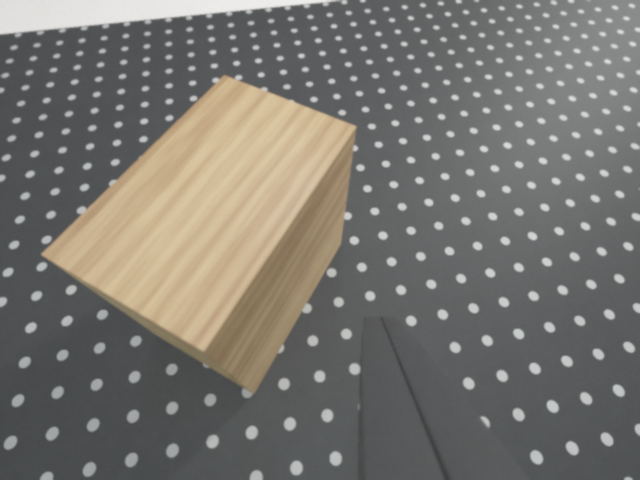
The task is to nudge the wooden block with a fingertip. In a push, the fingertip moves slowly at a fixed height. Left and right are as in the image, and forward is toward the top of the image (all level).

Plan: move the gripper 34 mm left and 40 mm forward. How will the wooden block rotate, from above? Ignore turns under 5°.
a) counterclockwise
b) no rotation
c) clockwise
a

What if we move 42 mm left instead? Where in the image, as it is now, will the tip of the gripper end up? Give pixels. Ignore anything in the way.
[241, 321]

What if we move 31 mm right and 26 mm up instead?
[525, 292]
